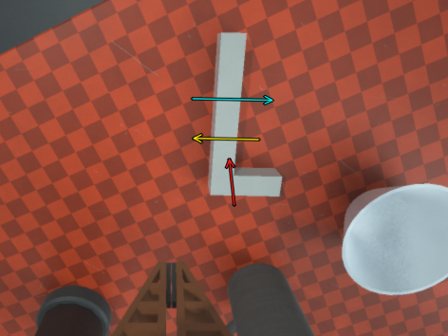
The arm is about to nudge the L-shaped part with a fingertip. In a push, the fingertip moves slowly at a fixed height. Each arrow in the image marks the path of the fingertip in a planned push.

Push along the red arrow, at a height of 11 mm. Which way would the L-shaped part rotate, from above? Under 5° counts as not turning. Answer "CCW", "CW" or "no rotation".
no rotation
